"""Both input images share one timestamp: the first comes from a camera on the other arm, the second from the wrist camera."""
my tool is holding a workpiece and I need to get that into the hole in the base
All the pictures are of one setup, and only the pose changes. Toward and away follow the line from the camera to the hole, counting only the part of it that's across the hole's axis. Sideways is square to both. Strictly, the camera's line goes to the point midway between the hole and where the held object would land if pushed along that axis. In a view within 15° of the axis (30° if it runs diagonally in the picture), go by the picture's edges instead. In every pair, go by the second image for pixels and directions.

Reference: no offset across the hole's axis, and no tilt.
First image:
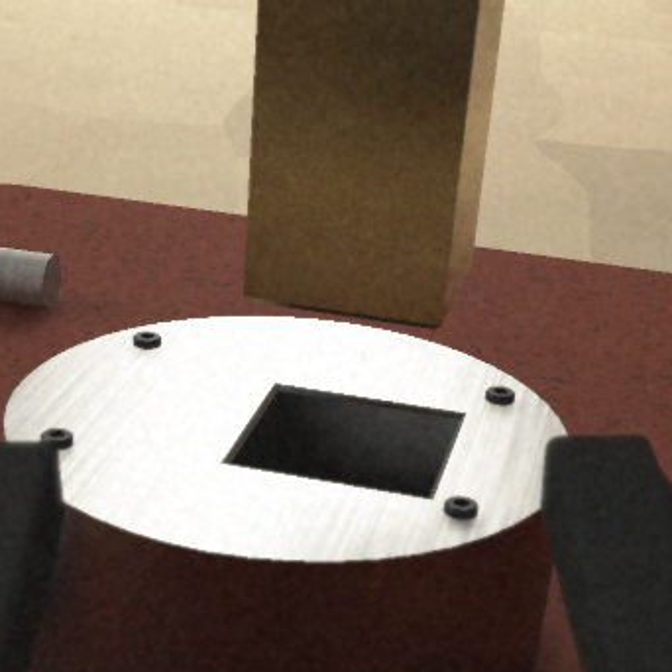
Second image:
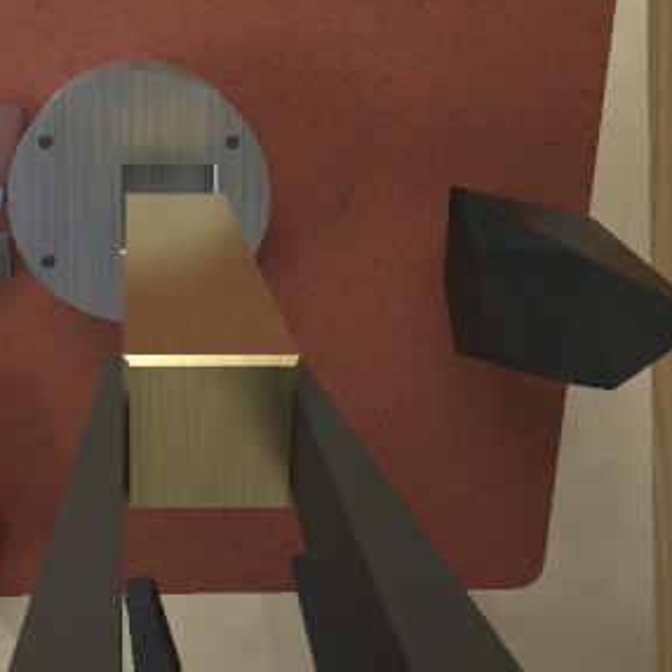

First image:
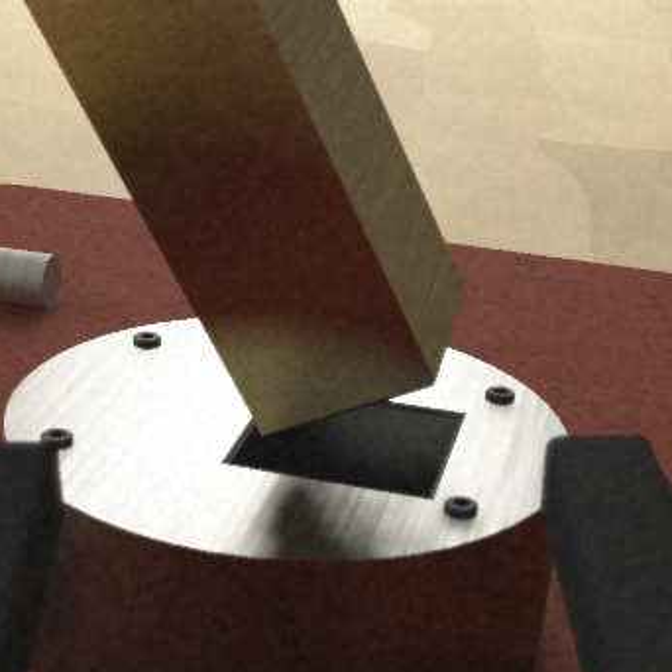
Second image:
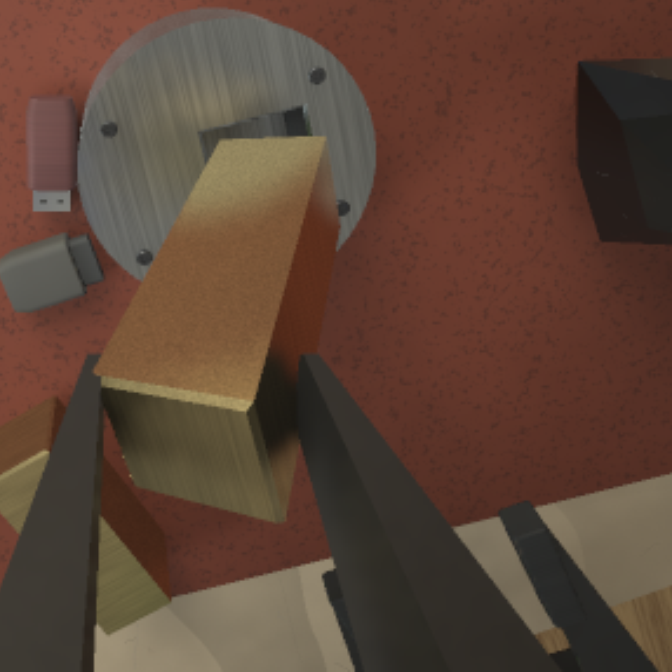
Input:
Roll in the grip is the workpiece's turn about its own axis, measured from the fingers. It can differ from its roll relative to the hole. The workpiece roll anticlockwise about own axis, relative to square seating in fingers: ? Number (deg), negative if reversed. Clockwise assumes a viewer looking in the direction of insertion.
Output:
16
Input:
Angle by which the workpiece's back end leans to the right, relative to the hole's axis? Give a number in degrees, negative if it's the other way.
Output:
-25
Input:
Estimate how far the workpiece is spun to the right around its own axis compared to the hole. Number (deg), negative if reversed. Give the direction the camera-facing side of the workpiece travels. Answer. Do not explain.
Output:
1
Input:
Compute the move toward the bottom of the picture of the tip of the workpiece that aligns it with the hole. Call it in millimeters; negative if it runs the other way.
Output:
1
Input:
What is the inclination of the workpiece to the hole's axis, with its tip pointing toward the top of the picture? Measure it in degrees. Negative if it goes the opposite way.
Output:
14
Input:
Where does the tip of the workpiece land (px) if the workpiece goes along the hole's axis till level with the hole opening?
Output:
(269,166)

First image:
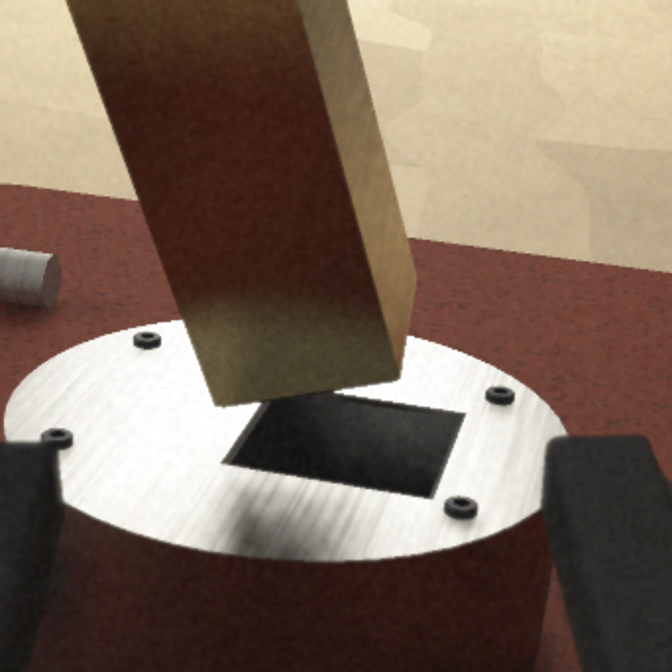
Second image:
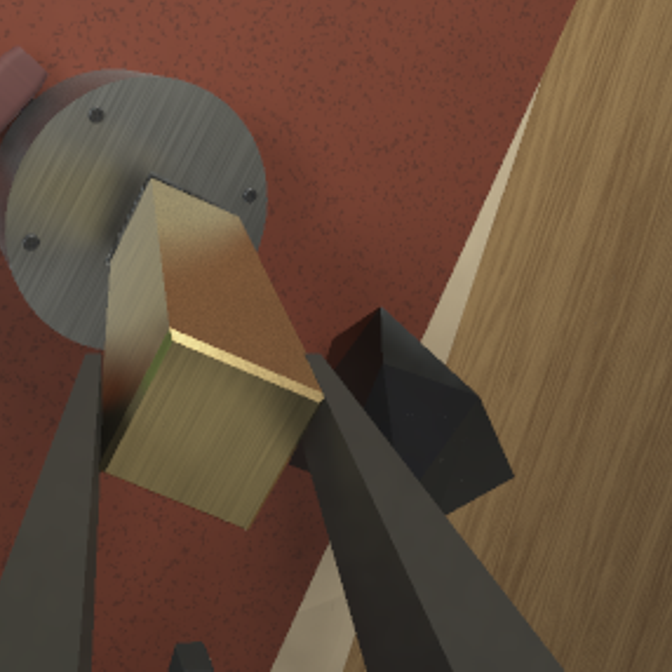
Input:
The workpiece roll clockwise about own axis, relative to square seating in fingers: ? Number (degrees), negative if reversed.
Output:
25
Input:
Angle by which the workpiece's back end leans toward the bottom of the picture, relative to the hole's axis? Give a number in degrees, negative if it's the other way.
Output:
15
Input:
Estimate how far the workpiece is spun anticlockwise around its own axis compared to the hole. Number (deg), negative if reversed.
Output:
5
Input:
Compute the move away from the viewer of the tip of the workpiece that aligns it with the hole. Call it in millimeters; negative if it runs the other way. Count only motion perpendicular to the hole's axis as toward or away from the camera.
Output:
7
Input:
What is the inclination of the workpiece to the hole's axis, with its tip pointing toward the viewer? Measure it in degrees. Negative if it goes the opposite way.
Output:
-14
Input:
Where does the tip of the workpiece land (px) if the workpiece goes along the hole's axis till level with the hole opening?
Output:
(156,224)

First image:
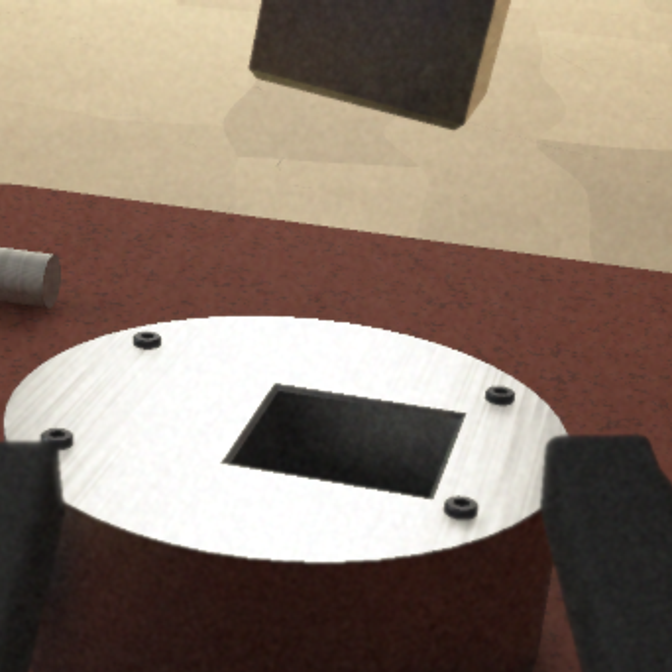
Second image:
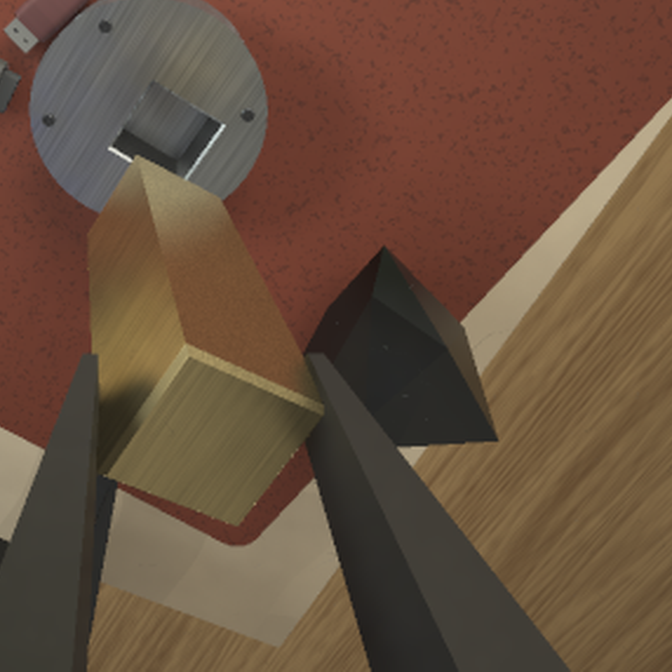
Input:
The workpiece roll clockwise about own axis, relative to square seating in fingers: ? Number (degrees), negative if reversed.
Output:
30
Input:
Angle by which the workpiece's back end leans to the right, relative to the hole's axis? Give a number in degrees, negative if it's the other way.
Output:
9
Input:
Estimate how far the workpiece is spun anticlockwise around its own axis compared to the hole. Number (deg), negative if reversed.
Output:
1
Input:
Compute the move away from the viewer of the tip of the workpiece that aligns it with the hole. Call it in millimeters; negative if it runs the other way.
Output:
-5
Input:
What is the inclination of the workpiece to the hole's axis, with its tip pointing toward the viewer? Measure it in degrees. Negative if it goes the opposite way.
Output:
-1
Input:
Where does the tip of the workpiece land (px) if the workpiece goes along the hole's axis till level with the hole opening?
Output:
(158,148)

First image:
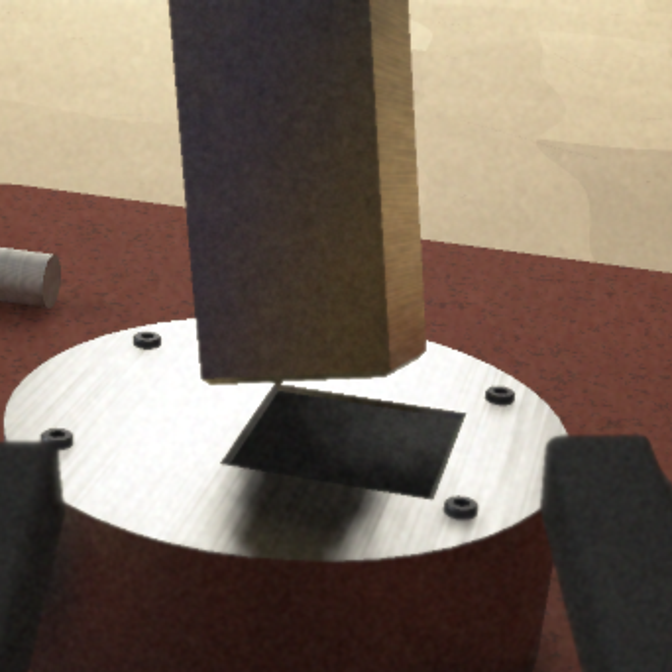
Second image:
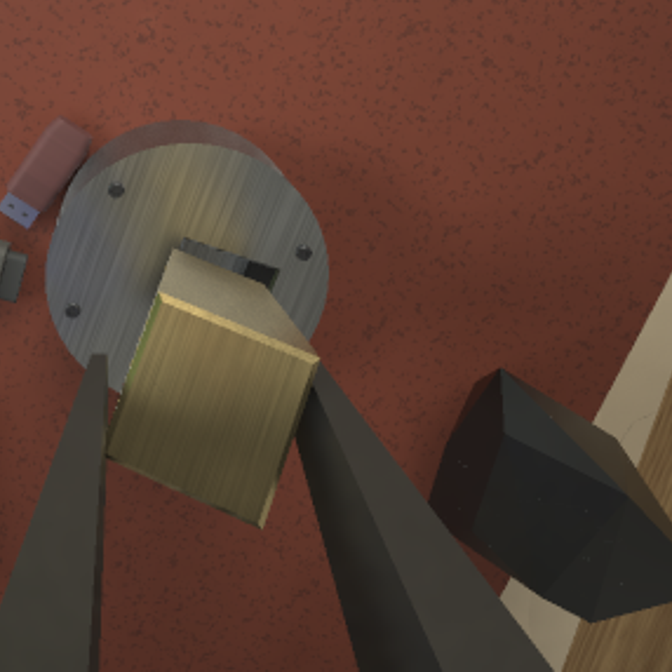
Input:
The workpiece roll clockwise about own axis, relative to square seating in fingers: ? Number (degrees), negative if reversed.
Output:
21
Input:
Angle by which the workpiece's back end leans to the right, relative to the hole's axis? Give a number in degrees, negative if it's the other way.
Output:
-1
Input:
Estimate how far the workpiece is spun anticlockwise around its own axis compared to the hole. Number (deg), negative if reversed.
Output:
-1
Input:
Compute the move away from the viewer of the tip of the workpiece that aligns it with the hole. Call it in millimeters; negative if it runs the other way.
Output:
3
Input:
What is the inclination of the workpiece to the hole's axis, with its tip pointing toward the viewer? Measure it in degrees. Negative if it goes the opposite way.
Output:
-19
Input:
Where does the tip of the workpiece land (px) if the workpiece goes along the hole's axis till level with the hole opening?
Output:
(197,294)
